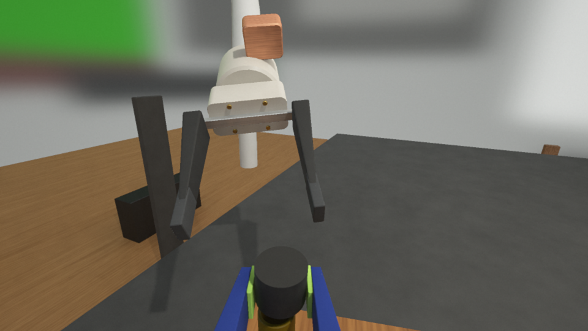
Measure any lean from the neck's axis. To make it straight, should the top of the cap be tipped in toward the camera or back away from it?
It should be tipped 6 degrees back away from the camera.

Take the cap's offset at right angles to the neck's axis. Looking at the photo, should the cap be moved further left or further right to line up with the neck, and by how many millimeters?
Further left, 2 mm
